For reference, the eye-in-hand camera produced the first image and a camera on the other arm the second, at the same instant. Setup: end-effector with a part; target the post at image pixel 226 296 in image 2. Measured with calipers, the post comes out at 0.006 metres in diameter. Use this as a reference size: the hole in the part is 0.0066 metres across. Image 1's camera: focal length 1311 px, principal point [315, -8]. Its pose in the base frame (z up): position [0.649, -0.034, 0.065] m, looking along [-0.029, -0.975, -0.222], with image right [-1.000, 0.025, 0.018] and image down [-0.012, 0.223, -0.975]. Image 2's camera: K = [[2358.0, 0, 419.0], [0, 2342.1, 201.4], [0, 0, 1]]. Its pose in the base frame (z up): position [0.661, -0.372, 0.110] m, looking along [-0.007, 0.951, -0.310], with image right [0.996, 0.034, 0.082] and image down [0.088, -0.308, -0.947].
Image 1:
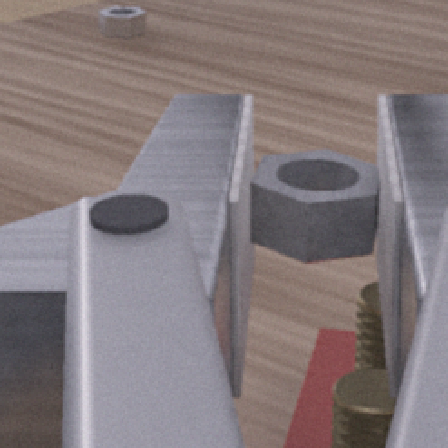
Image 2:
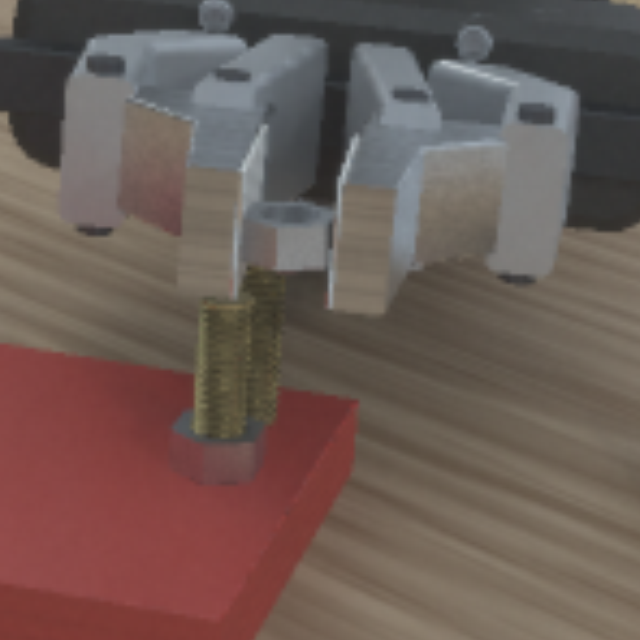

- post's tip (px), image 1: [393, 294]
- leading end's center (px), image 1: [314, 234]
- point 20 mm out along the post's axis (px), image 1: [401, 52]
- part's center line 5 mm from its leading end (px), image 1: [317, 175]
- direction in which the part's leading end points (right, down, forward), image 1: [-0.05, 0.97, 0.25]
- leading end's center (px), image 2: [287, 258]
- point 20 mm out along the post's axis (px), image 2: [237, 122]
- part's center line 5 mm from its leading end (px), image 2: [289, 215]
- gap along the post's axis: 5 mm
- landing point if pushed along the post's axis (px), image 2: [284, 301]
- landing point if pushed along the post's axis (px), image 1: [313, 294]
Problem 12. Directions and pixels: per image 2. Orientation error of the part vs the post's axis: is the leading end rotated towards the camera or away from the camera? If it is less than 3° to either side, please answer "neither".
neither
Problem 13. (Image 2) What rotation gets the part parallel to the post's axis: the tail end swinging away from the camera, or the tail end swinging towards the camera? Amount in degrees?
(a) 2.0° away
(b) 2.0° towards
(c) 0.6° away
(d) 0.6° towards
b
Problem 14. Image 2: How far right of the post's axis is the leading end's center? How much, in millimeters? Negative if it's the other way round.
6
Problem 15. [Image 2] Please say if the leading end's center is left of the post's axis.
no
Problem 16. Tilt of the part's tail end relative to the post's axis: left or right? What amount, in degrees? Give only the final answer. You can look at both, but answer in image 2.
left, 1.6°
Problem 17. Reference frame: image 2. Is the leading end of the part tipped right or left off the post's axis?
right
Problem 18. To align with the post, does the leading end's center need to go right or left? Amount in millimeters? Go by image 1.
right, 6 mm
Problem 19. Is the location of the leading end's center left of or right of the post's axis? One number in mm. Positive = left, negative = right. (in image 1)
6
